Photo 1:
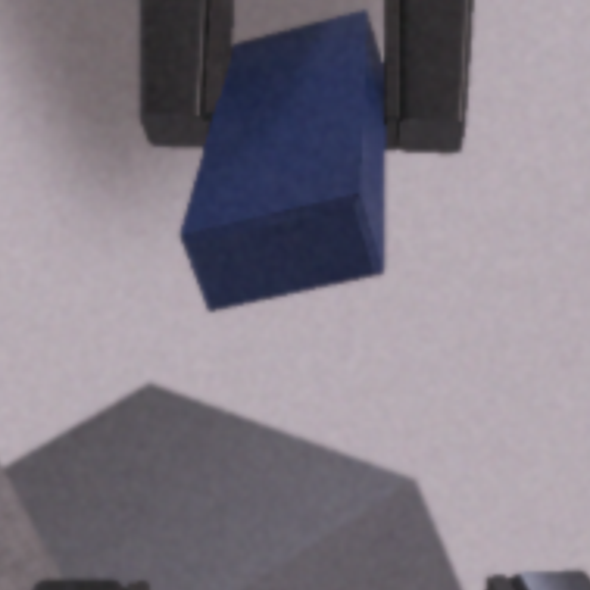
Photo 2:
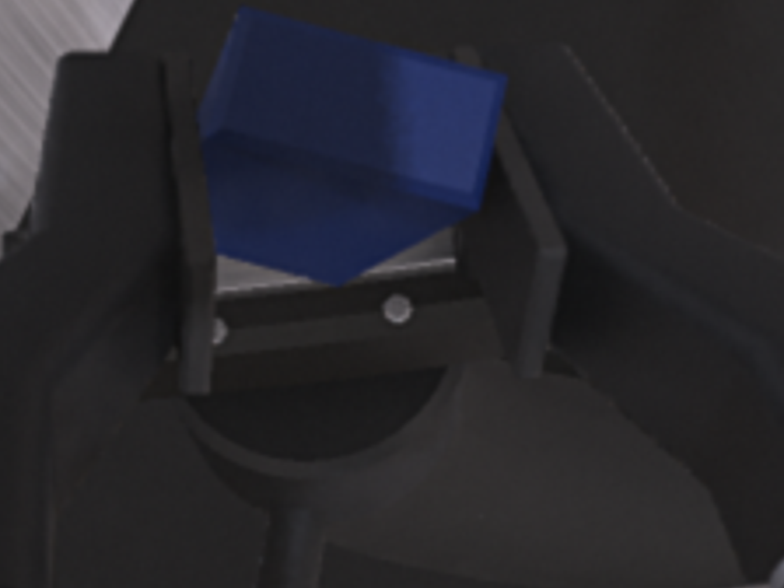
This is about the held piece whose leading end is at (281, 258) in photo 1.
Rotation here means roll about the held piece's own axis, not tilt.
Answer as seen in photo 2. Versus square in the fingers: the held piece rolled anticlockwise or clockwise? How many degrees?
16 degrees clockwise
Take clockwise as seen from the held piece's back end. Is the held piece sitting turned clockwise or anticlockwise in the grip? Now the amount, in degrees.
16 degrees clockwise
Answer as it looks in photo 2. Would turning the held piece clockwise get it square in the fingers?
no
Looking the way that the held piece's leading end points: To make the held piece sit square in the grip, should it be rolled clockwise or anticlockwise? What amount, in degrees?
16 degrees anticlockwise
